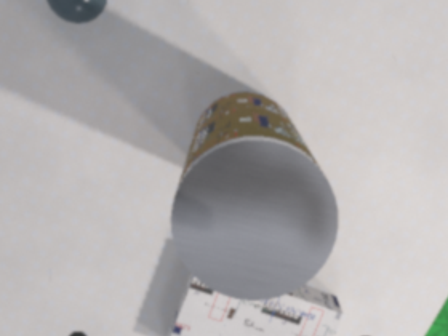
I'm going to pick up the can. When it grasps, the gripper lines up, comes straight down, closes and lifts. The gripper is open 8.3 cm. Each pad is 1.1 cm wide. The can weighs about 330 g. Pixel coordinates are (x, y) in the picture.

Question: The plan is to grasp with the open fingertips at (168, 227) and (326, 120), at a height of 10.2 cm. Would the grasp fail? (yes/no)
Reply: no
